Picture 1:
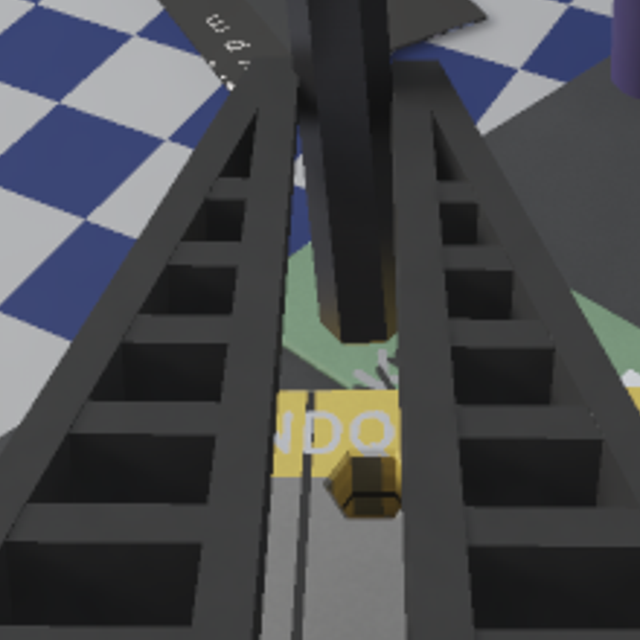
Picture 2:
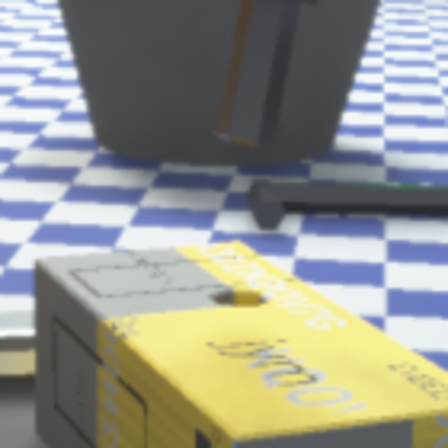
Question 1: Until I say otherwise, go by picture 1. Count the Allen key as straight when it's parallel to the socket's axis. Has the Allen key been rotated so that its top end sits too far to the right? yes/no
no

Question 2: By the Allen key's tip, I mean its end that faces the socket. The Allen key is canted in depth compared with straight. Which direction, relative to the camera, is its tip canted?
Toward the camera

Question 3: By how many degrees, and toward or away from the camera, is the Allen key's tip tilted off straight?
11 degrees, toward the camera.
